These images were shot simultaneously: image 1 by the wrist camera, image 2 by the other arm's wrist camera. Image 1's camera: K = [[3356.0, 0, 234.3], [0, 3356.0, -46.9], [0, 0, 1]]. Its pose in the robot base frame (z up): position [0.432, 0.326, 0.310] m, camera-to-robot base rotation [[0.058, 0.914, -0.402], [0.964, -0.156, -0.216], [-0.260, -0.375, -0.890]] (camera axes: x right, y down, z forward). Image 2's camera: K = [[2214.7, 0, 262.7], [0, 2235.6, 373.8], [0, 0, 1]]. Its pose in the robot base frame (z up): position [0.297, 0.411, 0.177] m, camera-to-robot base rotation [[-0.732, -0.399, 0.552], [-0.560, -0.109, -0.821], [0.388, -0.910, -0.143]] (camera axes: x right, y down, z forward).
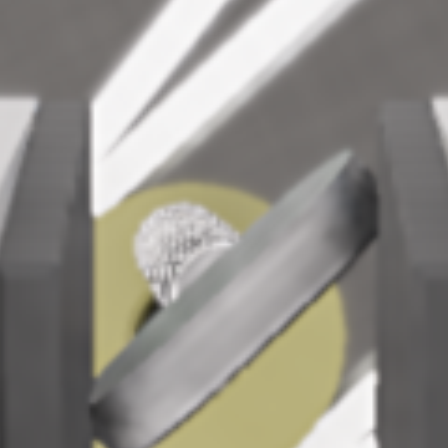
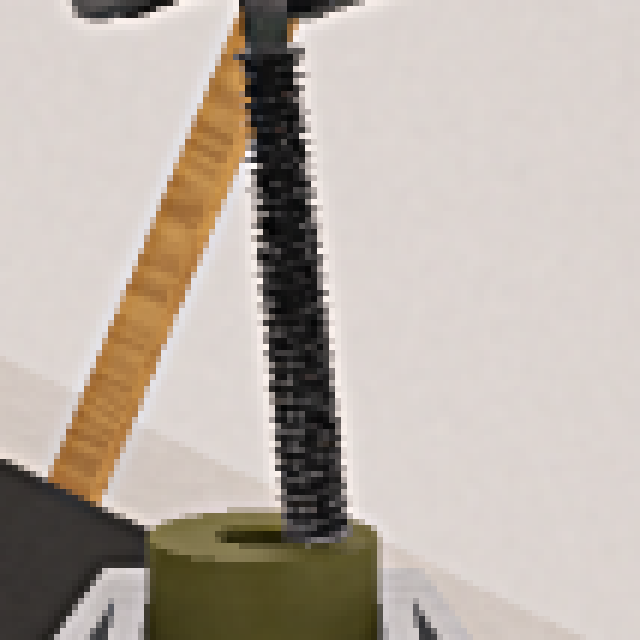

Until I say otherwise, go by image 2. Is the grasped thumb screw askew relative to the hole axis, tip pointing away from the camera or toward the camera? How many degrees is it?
0°
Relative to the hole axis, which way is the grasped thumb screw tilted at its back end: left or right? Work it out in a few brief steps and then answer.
Tip at [317, 538]
30 mm back along its center line: [273, 101]
If it were straight, that would be at [319, 98]
The difference has a component of 45.8 px left
At about 14.87 px/mm, that's 45.8 / 14.87 = 3.1 mm
Its back end leans asin(3.1 / 30) = 6° that way, so its tip points right
Answer: Left
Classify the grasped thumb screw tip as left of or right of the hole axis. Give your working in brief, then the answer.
Tip at [317, 538], hole at [263, 535]
Gap along the axis ≈ 0.4 mm
Pushed straight in, it lands at [317, 544]
Its miss has a component of 54.6 px right
Scale that way ≈ 14.29 px/mm
Offset = 54.6 / 14.29 = 3.8 mm
Answer: Right
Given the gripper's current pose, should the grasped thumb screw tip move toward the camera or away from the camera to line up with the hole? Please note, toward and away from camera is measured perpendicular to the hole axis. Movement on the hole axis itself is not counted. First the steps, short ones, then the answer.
Tip at [317, 538], hole at [263, 535]
Gap along the axis ≈ 0.4 mm
Pushed straight in, it lands at [317, 544]
Its miss has a component of 9.0 px toward the camera
Scale that way ≈ 3.22 px/mm
Offset = 9.0 / 3.22 = 2.8 mm
Answer: Away
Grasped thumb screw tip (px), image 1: [181, 248]
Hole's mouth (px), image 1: [191, 337]
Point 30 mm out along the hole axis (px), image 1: [183, 348]
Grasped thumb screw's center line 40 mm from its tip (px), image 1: [238, 309]
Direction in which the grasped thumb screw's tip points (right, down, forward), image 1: [-0.07, 0.02, 1.00]
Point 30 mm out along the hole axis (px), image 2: [263, 103]
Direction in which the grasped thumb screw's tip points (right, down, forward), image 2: [0.10, 0.98, 0.15]
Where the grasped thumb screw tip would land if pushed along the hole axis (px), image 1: [181, 248]
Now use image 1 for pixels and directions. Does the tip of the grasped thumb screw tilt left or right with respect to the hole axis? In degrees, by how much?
Left, 4°
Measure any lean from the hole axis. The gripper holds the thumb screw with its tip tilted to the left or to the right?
The tip is tilted to the left.
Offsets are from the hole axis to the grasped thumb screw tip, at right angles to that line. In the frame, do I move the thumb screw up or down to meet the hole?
down
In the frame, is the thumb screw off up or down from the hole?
up
